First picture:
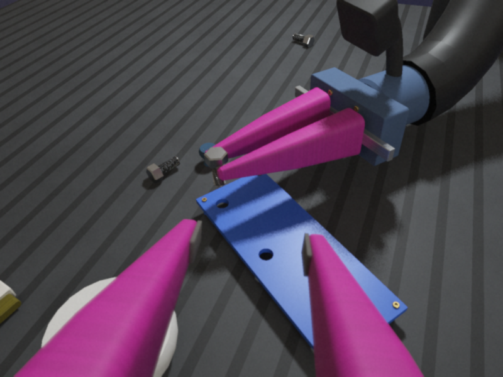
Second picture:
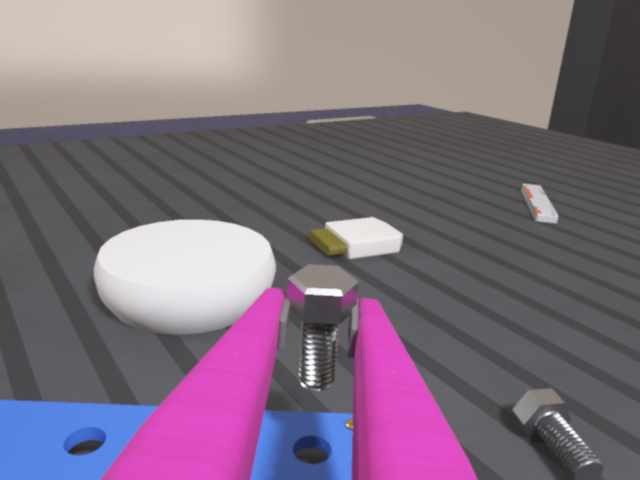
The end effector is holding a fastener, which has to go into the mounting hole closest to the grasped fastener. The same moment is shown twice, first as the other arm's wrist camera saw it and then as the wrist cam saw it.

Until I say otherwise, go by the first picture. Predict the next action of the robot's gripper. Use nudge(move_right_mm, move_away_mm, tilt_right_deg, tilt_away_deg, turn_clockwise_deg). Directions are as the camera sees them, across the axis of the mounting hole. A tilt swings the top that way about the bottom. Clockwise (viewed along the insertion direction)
nudge(0.1, -0.1, 0, 0, 0)
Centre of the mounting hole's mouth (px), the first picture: (222, 203)
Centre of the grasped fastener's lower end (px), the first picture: (219, 183)
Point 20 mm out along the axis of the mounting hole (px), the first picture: (220, 186)
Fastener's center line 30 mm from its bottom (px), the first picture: (215, 154)
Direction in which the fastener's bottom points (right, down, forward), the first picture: [0.04, 0.72, 0.69]
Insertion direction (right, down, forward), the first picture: [0.04, 0.72, 0.70]
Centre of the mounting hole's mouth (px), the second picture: (312, 449)
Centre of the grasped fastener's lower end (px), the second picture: (316, 380)
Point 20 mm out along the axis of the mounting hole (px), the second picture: (315, 392)
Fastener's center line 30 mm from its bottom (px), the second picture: (323, 282)
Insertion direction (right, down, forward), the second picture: [-0.05, 0.92, 0.38]
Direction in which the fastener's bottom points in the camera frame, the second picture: [-0.06, 0.92, 0.38]
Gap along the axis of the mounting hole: 2.40 cm
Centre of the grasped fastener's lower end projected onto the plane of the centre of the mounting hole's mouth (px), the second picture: (312, 449)
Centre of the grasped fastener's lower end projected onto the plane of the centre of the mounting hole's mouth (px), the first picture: (222, 203)
